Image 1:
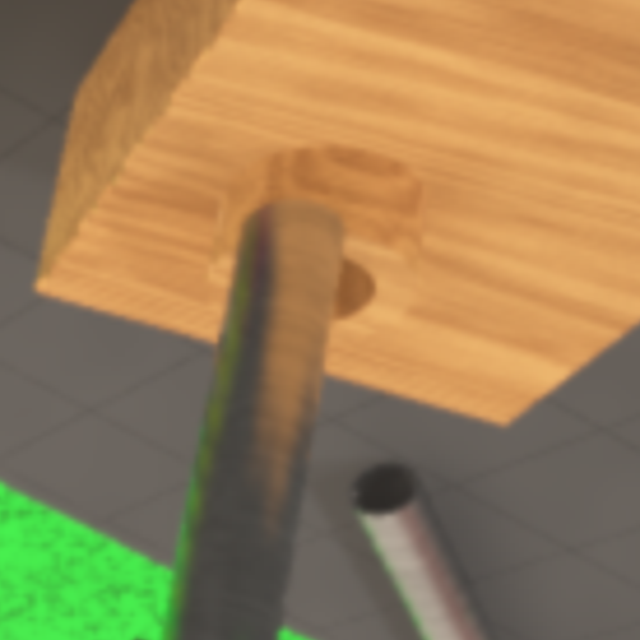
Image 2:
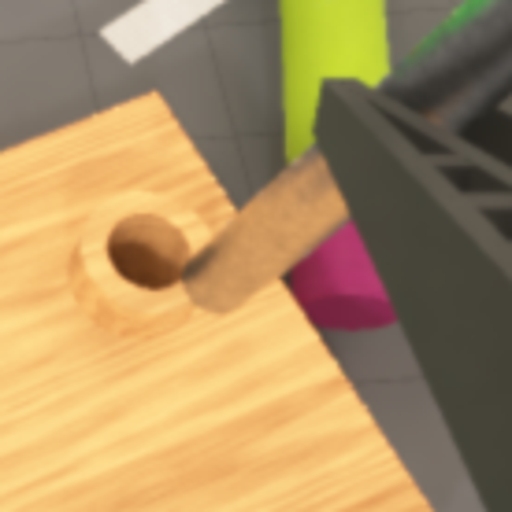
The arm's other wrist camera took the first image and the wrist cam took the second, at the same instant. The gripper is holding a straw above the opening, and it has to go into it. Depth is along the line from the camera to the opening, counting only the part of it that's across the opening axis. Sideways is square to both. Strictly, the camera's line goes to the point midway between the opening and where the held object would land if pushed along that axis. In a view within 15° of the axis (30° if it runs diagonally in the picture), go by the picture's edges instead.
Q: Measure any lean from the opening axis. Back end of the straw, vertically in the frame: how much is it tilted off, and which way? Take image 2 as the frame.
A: 4.0°, down

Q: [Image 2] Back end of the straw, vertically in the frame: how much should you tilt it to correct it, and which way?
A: 4.0°, up

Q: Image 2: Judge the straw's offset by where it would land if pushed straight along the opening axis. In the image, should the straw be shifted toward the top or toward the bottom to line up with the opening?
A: Toward the top

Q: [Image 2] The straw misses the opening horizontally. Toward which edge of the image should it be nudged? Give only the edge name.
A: left

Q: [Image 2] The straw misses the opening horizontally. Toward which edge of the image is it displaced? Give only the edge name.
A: right

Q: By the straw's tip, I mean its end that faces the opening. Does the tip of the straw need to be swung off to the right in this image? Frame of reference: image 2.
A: Yes.

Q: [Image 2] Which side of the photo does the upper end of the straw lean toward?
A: The right.
